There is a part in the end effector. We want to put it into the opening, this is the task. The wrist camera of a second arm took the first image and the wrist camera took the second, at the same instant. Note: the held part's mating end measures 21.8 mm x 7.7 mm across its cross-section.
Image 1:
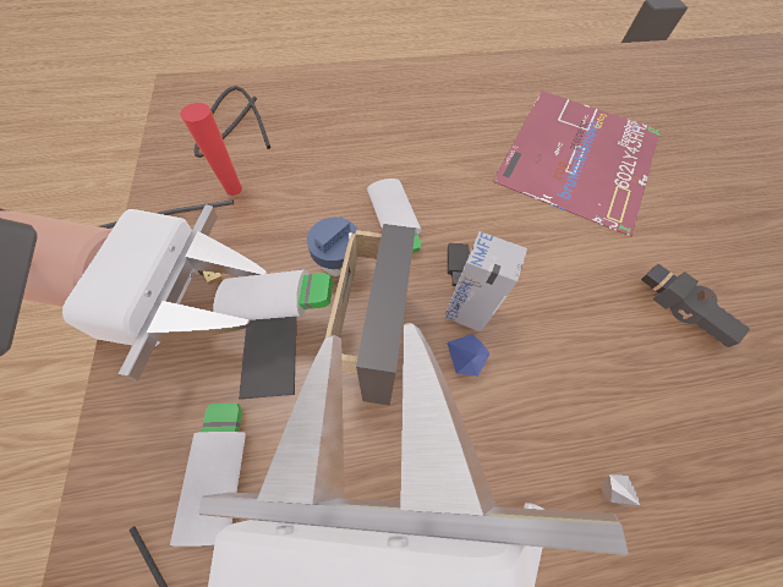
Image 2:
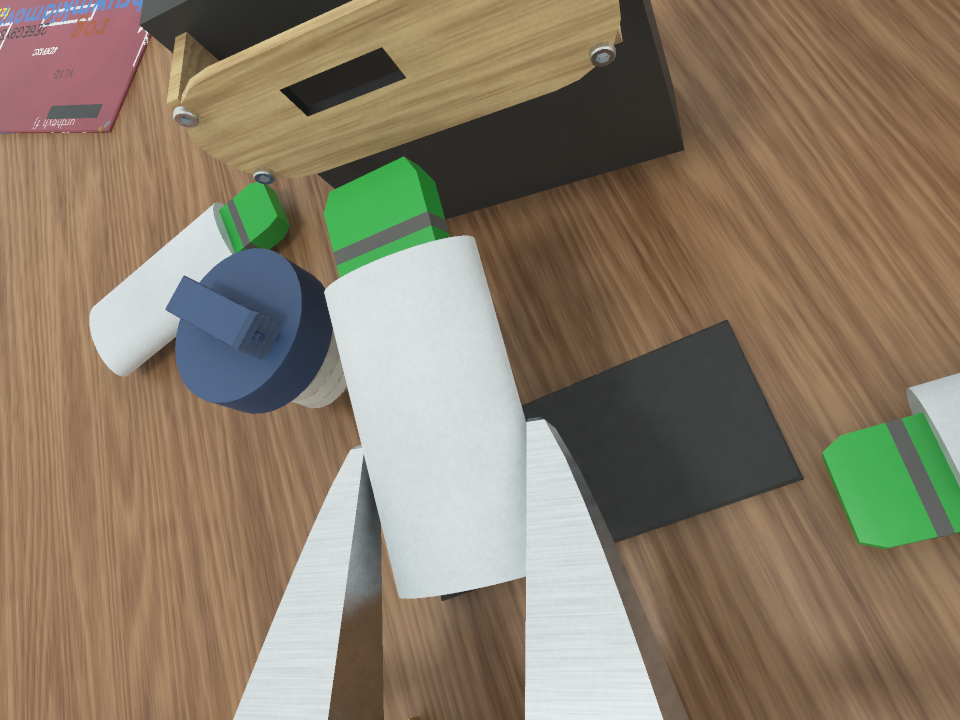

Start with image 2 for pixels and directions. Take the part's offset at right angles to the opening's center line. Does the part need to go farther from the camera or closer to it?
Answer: Closer to the camera, by 14 mm.

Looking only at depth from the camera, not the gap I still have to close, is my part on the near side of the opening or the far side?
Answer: It's on the far side.

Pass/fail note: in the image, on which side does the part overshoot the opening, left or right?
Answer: Right

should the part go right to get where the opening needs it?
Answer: no

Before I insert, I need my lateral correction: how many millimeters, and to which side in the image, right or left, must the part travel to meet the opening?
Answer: 6 mm, left

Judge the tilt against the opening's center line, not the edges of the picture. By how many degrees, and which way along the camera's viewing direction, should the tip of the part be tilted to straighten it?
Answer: 9.2° away from the camera

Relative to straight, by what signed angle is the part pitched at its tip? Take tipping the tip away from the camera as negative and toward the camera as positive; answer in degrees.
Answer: +9.2°

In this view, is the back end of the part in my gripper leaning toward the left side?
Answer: No

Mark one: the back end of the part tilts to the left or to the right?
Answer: right
